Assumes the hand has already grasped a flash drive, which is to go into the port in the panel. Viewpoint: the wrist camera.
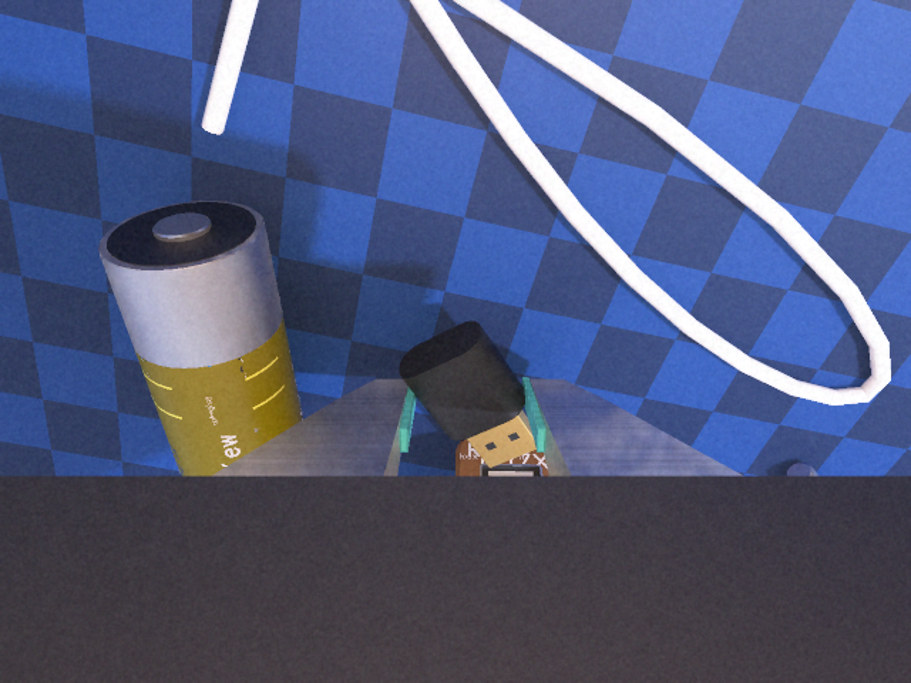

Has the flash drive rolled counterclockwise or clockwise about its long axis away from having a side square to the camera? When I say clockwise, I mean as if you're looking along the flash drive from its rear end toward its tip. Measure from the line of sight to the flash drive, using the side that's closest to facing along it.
clockwise
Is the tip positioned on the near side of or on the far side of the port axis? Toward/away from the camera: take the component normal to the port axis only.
far side
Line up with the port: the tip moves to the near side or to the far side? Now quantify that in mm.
2.3 mm to the near side
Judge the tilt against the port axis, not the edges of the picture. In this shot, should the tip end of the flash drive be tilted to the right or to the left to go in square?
It should be tilted to the left.
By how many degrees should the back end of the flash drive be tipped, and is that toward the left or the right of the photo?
31°, toward the right.
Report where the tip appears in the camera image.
(514,451)
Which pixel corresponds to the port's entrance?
(511,474)
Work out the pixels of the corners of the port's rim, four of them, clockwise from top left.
(481,465), (539,466), (541,483), (482,482)
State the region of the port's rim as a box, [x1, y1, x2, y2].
[481, 465, 541, 483]
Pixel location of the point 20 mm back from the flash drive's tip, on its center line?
(467,387)
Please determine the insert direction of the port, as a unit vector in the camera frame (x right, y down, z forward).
[-0.01, 0.81, 0.58]
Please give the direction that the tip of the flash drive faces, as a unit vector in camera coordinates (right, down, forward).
[0.50, 0.70, 0.50]
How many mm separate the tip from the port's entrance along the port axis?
4.6 mm
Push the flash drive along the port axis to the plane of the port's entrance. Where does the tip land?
(512,466)
